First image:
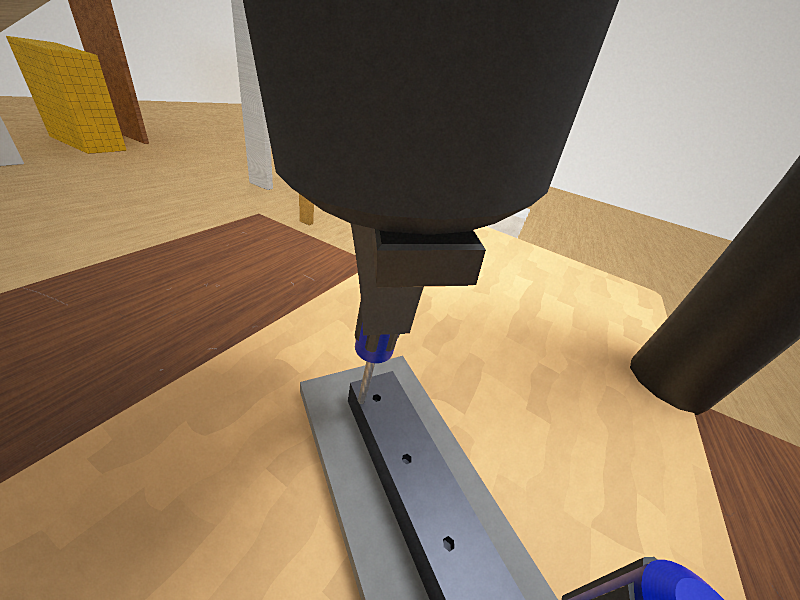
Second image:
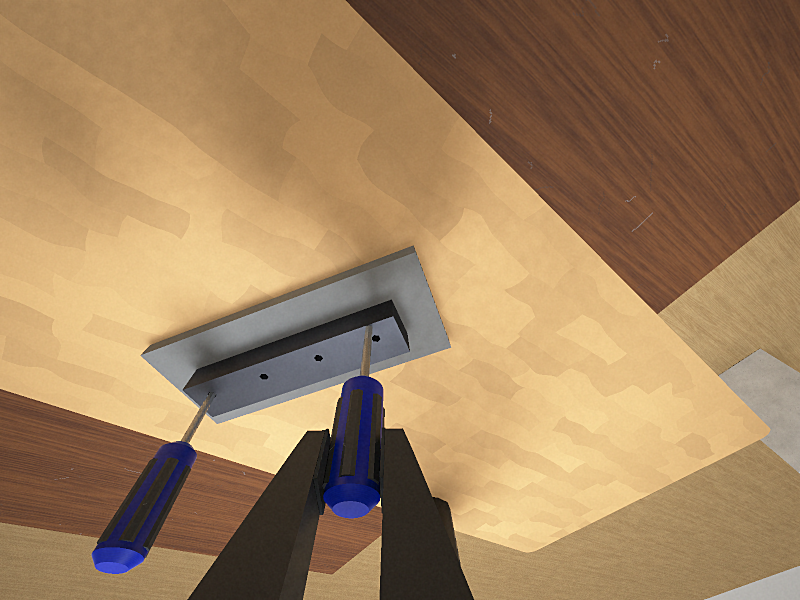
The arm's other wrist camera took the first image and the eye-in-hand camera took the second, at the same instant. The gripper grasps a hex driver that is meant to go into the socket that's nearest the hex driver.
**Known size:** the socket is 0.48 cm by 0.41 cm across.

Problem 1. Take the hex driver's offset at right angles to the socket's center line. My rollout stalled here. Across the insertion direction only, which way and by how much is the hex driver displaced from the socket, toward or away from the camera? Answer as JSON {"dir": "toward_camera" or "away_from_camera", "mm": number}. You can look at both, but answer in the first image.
{"dir": "toward_camera", "mm": 5}

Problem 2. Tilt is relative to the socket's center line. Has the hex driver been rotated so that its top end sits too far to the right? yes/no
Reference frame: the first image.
yes

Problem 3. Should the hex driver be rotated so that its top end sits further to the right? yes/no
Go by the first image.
no

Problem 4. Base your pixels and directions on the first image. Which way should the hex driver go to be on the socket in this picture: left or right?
right

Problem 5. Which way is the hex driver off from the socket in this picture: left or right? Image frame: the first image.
left

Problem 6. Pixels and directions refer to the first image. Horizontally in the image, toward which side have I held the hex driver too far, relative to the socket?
The left.

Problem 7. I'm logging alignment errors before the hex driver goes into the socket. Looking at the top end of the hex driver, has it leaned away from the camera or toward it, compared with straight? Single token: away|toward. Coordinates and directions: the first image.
toward

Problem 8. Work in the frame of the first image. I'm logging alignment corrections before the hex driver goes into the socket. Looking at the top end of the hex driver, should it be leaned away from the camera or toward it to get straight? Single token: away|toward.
away
